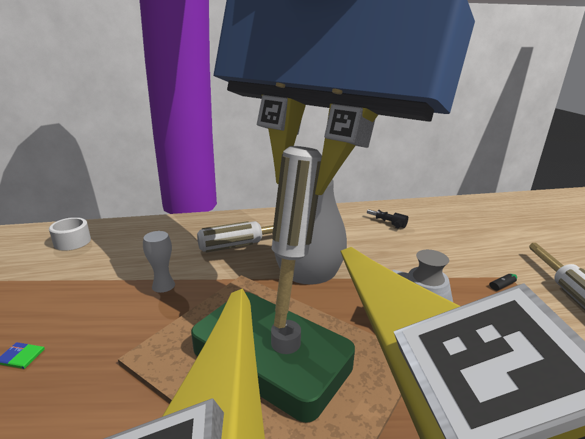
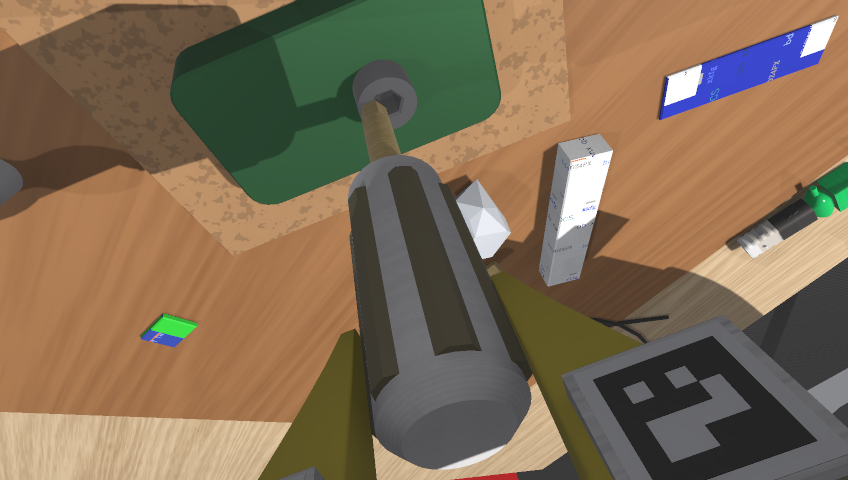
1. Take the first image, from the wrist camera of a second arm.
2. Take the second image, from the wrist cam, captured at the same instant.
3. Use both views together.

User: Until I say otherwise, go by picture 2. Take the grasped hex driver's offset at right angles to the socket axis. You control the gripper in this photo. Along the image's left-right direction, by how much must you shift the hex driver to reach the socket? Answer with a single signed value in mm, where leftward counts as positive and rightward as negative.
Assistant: -4.9 mm

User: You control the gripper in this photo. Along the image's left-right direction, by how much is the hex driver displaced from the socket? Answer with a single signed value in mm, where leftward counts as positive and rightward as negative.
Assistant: +4.9 mm

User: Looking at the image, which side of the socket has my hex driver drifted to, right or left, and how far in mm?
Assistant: Left, 4.9 mm

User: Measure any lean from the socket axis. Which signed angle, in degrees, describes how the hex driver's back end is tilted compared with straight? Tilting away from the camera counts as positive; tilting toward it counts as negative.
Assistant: -11°

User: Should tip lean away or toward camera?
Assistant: toward
